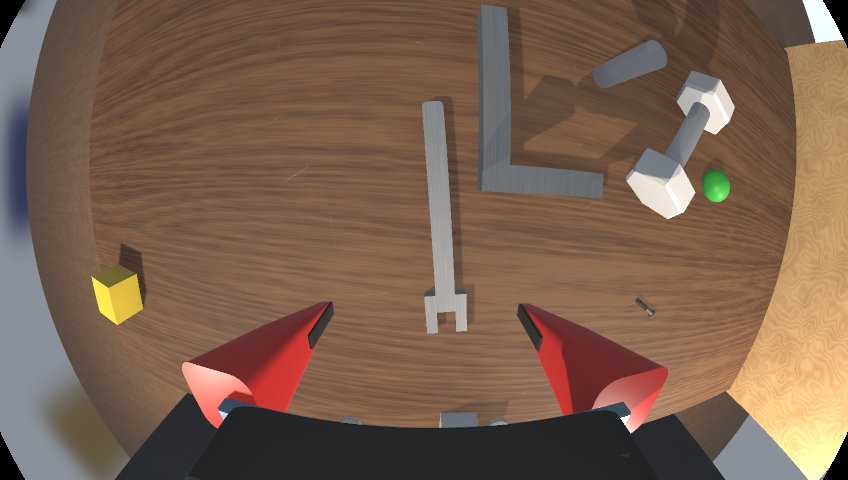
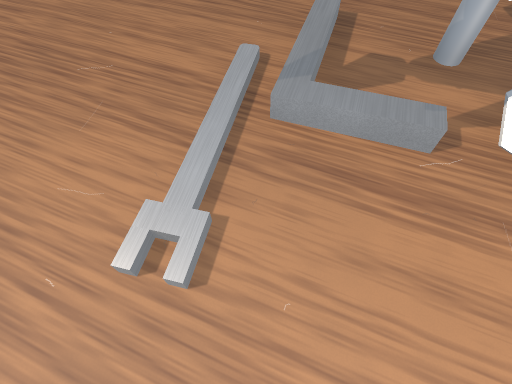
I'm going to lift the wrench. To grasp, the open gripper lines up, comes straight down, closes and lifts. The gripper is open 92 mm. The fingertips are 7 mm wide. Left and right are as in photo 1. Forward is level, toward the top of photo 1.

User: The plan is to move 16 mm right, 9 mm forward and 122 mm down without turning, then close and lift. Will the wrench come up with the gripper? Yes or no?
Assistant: Yes

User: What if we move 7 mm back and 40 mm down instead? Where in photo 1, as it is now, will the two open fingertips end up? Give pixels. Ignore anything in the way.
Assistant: [353, 288] and [498, 289]

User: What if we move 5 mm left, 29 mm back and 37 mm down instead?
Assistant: [348, 319] and [489, 321]

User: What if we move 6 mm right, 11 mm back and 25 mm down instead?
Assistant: [358, 305] and [514, 305]

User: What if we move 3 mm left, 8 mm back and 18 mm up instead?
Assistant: [319, 338] and [520, 341]

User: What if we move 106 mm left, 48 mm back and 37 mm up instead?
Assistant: [175, 386] and [302, 423]

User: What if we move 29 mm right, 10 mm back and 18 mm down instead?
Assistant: [395, 310] and [553, 307]

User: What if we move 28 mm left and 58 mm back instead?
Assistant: [304, 386] and [455, 395]
